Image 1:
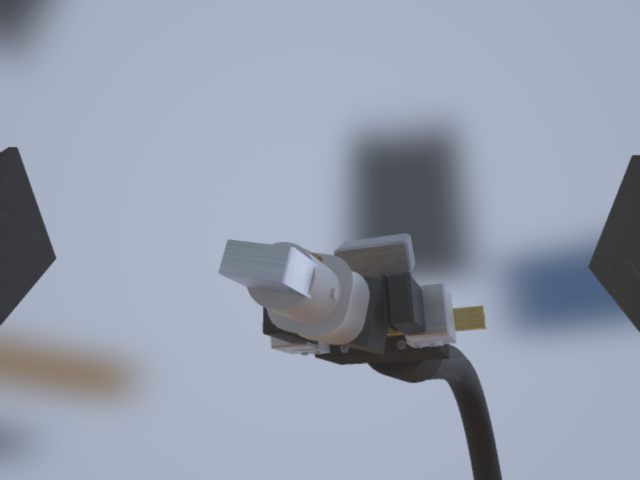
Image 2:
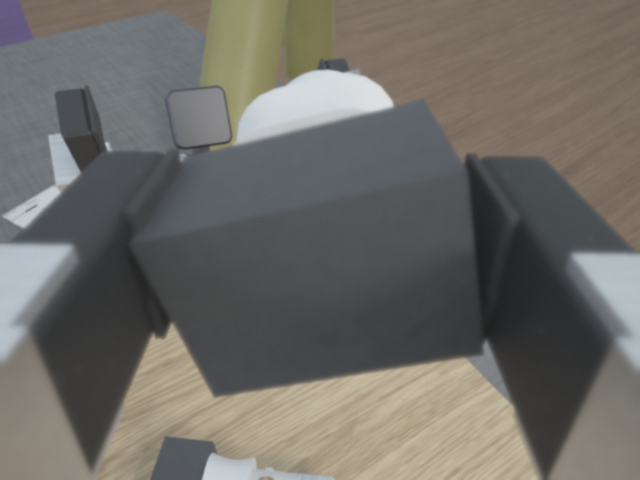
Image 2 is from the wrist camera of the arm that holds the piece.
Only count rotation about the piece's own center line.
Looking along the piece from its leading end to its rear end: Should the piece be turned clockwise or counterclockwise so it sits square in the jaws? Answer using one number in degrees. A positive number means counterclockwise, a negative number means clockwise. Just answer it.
+15
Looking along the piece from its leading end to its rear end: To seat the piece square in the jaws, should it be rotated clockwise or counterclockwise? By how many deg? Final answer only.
Counterclockwise, 15 deg
